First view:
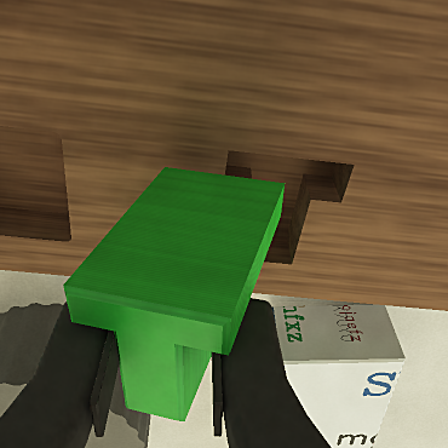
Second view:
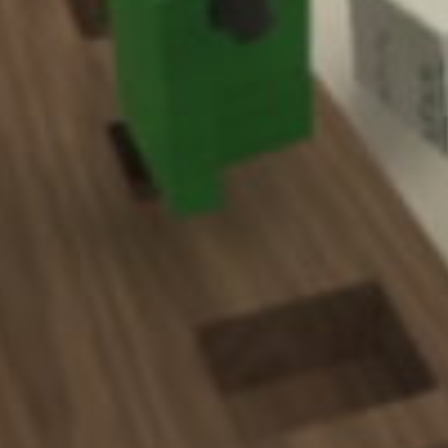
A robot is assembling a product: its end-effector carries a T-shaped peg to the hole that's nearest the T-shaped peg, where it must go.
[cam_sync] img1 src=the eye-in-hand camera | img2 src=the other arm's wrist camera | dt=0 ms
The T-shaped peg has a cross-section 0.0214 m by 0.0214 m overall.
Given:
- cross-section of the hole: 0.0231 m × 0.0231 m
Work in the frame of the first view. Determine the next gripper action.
Swing the T-shaped peg's tail end 15.4° right and 4.9° away from the camera, pivoting on its leading end. Twist it 6.1° clockwise, as seen from its tail end. Shift the T-shaped peg 10.9 mm right and 2.0 mm away from the camera. Then push it straight in.
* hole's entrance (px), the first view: [278, 214]
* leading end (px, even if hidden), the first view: [222, 227]
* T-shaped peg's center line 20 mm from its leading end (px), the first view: [189, 289]
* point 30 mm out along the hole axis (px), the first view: [297, 317]
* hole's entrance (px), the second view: [202, 142]
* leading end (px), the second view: [224, 143]
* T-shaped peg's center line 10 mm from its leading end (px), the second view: [221, 88]
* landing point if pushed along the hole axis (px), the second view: [228, 179]
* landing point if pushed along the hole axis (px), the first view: [221, 213]
